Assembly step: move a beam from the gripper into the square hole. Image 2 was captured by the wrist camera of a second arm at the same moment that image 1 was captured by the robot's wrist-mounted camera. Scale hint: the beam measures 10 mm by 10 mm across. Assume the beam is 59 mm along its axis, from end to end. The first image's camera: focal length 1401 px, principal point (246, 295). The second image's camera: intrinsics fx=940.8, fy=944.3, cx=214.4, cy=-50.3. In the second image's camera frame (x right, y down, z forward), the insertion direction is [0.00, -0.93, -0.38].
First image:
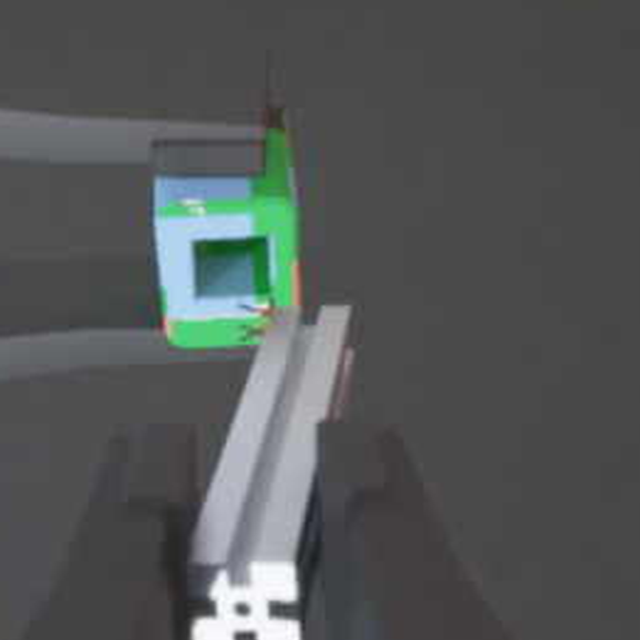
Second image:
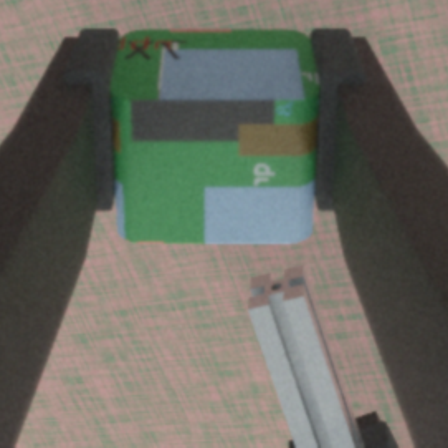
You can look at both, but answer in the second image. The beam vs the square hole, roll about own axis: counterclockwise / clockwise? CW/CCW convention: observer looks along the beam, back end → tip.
counterclockwise
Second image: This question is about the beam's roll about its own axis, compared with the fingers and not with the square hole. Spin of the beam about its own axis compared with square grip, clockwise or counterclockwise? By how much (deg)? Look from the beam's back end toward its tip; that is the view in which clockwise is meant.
counterclockwise, 3°
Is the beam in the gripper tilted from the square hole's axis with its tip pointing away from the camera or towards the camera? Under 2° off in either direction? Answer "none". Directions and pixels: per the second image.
away
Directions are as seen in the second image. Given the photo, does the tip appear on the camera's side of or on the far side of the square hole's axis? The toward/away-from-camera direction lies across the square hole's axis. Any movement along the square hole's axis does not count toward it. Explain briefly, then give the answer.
The second image: tip at (276, 286), square hole at (226, 200)
The first image: tip at (314, 341), square hole at (232, 269)
Let g be the gap along the axis, d the offset away from the second image's camera, and s the offset to the right in the second image
s ≈ 8.5 mm
In the second image it looks 14.7 mm out along the axis: 0.8 g - 0.6 d + 0.02 s = 14.7
In the first image it looks 10.2 mm across the axis (right is positive): 1.0 d - 0.05 s = 10.2
Solving: g = 26.1 mm, d = 10.6 mm
Answer: far side
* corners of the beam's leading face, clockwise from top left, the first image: (274, 306), (350, 305), (354, 375), (279, 375)
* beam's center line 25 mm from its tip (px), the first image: (289, 432)
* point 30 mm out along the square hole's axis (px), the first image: (240, 414)
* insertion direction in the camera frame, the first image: [-0.04, -0.66, 0.75]
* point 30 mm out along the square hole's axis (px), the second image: (225, 347)
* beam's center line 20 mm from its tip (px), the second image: (309, 383)
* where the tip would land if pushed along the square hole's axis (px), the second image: (280, 161)
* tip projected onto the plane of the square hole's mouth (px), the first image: (299, 218)
